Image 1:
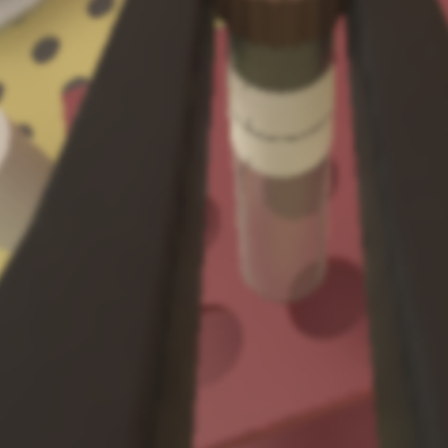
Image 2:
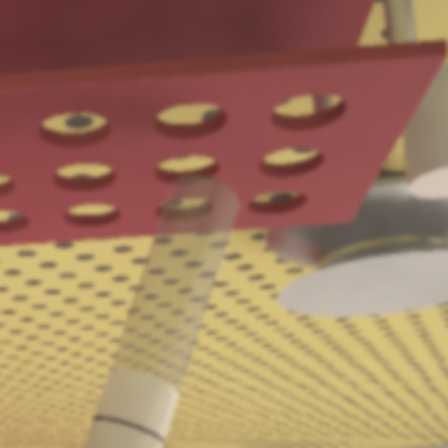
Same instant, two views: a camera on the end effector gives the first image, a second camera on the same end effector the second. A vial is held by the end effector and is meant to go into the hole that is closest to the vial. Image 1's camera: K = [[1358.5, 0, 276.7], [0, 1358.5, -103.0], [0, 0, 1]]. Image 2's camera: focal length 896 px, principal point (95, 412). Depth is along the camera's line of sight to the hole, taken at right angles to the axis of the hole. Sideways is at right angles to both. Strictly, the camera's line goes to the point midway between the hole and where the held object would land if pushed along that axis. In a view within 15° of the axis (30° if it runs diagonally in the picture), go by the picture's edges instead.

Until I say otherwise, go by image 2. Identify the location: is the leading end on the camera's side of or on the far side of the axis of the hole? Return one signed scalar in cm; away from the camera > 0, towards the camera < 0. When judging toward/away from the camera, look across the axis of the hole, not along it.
+0.1
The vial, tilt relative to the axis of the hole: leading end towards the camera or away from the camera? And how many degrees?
Away, 6°
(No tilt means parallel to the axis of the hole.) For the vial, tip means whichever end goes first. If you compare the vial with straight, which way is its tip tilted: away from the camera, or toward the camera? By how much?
Away from the camera, 6 degrees
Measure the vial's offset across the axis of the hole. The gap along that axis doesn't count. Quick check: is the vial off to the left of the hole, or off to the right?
It's off to the right.
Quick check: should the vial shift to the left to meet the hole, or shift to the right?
It should shift to the left.
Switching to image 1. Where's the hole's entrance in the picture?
(327, 297)
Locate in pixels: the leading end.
(283, 264)
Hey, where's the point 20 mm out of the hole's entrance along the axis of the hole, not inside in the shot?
(281, 242)
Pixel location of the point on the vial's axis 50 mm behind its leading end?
(281, 81)
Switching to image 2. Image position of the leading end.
(206, 191)
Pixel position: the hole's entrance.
(190, 122)
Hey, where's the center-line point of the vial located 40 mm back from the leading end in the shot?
(140, 392)
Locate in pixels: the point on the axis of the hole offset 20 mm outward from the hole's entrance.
(197, 225)
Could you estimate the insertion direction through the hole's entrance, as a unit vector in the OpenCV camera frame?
[-0.05, -0.99, 0.16]
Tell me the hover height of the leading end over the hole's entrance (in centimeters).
1.3 cm
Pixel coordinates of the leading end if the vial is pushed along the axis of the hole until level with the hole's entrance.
(202, 122)
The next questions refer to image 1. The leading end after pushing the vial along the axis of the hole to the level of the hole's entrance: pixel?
(314, 299)
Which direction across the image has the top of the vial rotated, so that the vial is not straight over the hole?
Right
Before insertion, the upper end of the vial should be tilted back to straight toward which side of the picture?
Left
